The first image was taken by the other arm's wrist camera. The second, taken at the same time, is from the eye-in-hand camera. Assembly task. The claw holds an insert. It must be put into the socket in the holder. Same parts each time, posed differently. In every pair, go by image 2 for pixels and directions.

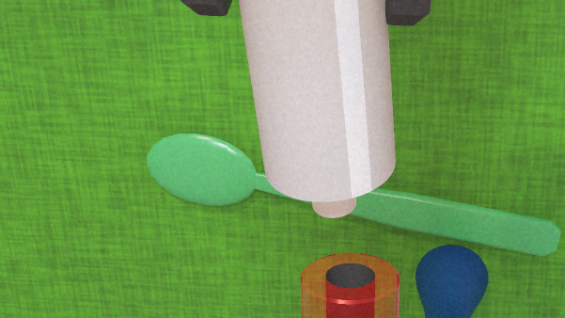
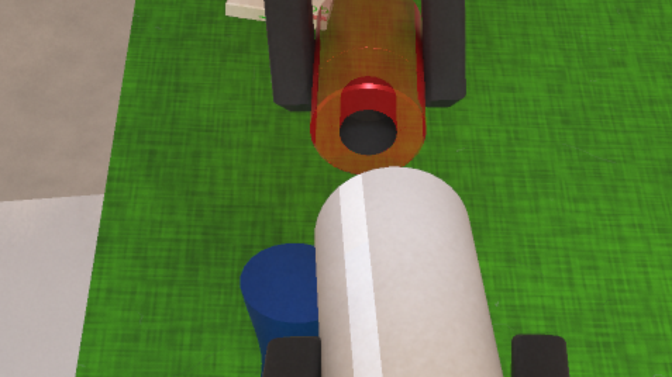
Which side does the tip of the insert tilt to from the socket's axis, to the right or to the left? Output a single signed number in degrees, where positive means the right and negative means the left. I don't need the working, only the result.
-3.6
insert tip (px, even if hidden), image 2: [388, 202]
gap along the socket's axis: 9.5 mm

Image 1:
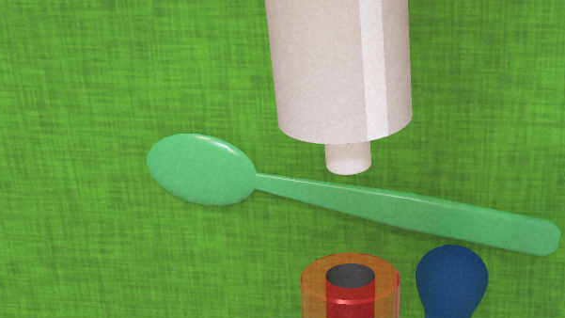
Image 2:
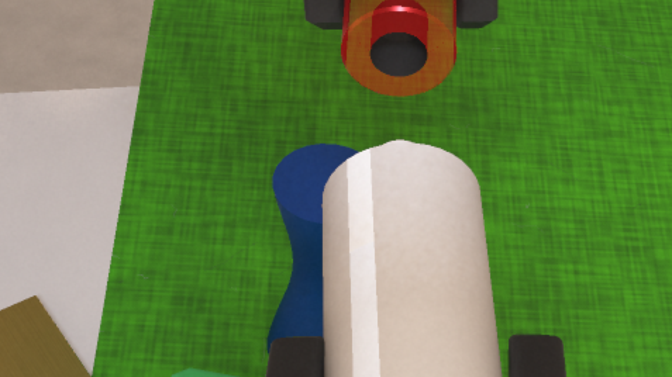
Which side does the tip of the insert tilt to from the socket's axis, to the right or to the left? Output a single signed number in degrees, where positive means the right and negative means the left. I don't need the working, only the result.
-3.8
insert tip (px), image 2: [398, 158]
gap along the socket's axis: 16.2 mm

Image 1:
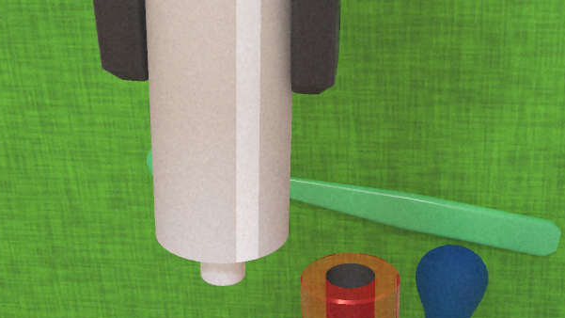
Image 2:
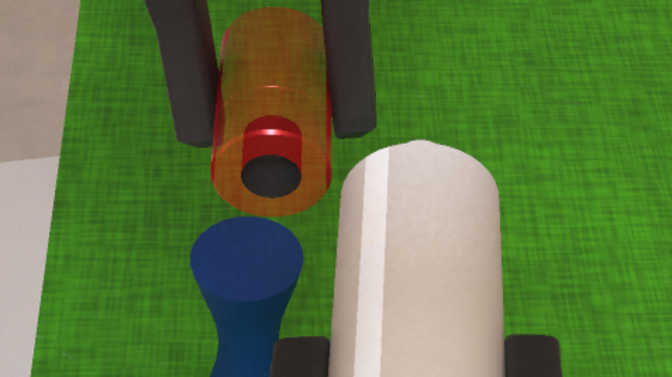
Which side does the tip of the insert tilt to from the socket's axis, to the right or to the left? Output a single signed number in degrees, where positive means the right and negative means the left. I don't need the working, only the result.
3.2
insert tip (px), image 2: [420, 158]
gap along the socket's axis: 1.3 mm
